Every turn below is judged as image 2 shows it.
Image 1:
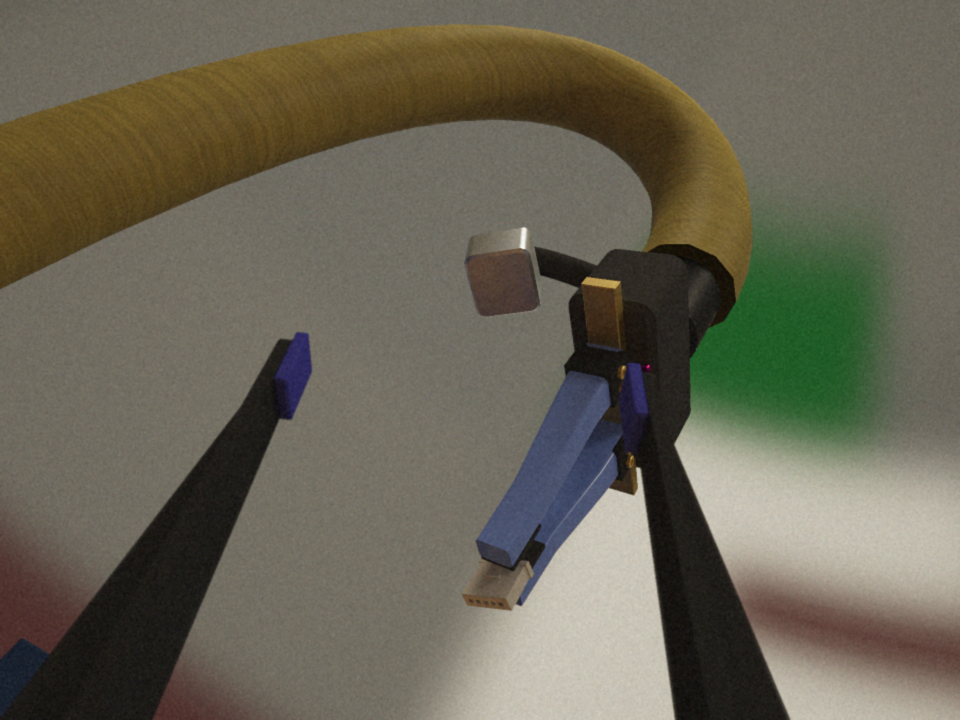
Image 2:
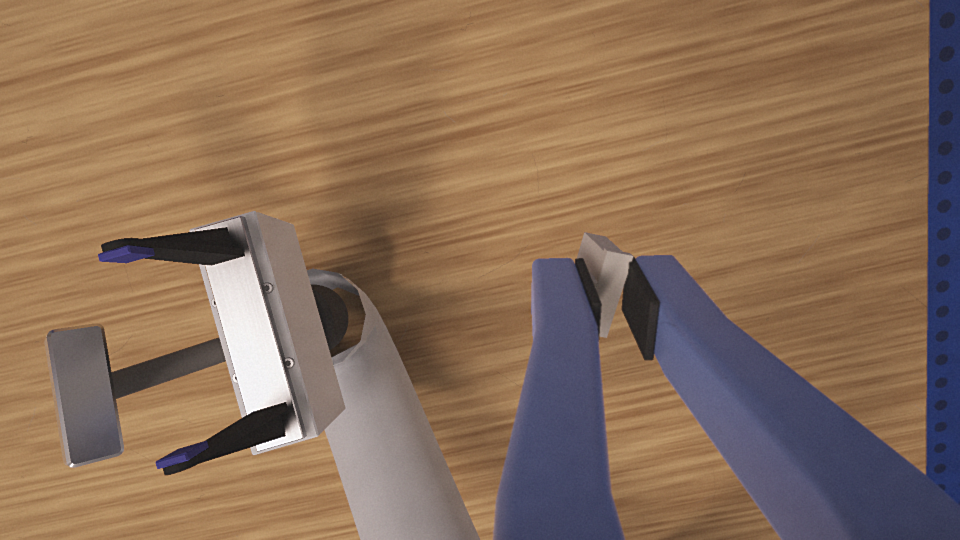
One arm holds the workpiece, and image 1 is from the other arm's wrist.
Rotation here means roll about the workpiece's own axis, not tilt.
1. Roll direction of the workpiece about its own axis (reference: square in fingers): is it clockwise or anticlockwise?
Clockwise
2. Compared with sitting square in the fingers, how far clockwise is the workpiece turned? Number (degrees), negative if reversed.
14.8
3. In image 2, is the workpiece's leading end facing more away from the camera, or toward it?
Away
